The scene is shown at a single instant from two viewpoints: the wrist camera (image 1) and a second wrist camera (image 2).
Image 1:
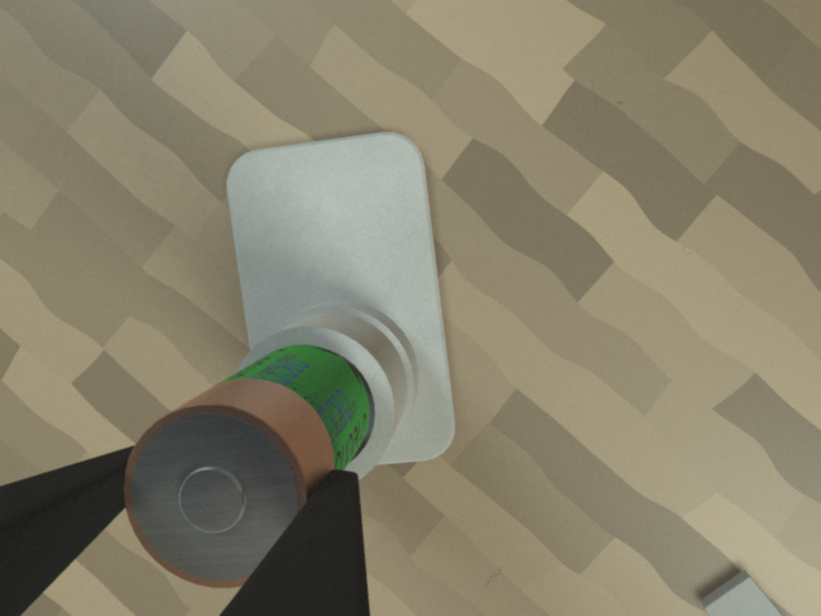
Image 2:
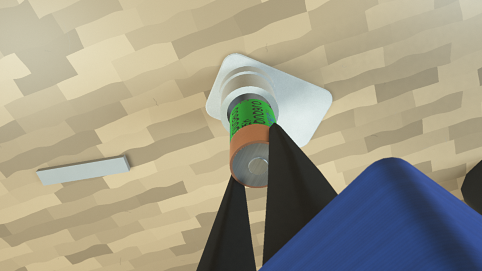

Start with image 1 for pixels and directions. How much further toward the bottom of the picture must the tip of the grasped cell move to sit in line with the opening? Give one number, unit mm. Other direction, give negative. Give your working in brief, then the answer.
Leading end at (304, 409), opening at (310, 410)
Gap along the axis ≈ 6.7 mm
Pushed straight in, it lands at (311, 402)
Its miss has a component of 8.1 px toward the top of the picture
Scale that way ≈ 3.78 px/mm
Offset = 8.1 / 3.78 = 2.1 mm
So: +2.1
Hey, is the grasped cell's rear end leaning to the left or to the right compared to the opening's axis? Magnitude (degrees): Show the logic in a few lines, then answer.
Leading end at (304, 409)
50 mm back along its center line: (235, 476)
If it were straight, that would be at (237, 476)
The difference has a component of 2.0 px to the left
At about 5.23 px/mm, that's 2.0 / 5.23 = 0.4 mm
Its rear end leans asin(0.4 / 50) = 0° that way
So: 0 deg
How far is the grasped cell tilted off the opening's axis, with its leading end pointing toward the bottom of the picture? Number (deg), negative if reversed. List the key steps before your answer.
Leading end at (304, 409)
50 mm back along its center line: (235, 476)
If it were straight, that would be at (237, 476)
The difference has a component of 0.2 px toward the top of the picture
At about 5.22 px/mm, that's 0.2 / 5.22 = 0.0 mm
Its rear end leans asin(0.0 / 50) = 0° that way
So: 0
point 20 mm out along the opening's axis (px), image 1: (289, 432)
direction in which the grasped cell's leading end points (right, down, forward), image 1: [0.12, -0.12, 0.99]
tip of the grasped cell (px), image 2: (252, 119)
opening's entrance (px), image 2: (249, 114)
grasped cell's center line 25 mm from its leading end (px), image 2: (254, 135)
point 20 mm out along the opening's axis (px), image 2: (250, 126)
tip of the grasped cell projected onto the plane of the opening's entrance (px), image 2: (251, 115)
